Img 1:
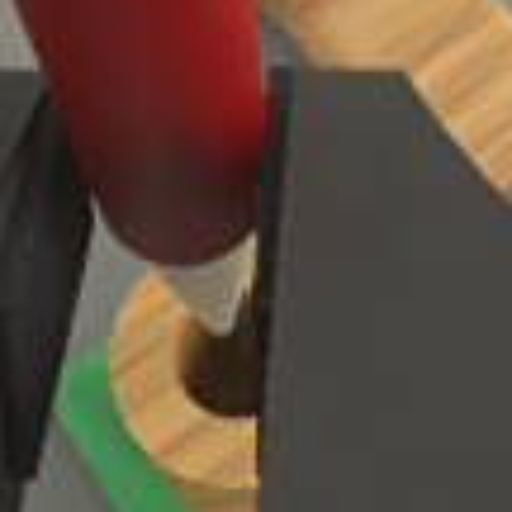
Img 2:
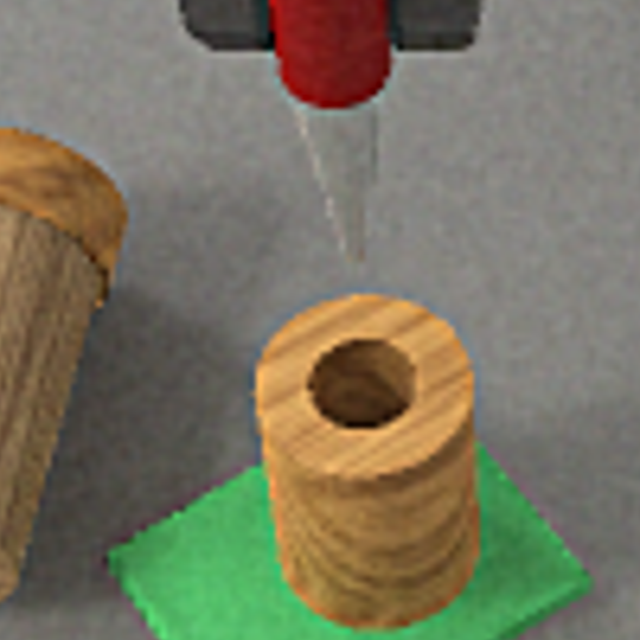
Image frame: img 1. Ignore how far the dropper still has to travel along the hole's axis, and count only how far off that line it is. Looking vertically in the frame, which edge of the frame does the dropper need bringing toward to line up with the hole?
The top edge
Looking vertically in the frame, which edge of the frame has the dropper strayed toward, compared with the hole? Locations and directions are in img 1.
The bottom edge
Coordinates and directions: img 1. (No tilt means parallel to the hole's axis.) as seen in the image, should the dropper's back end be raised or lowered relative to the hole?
it should be lowered.
